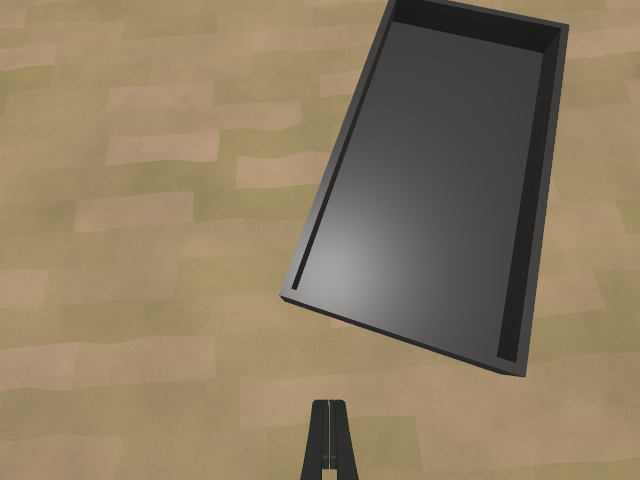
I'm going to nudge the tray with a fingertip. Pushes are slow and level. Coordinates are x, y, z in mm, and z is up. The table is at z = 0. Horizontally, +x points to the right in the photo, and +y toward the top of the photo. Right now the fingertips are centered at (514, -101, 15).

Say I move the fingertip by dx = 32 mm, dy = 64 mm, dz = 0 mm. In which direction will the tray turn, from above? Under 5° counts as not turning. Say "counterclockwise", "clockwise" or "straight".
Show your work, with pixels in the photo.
The push goes from (329, 404) to (401, 243).
In the photo, it goes mostly up.
The center of mass is at (435, 156). Projected to the push's height, it's at (441, 145).
The push's line passes through the center of mass.
Pushing up, through the center of mass, slides it with almost no turn.
Answer: straight
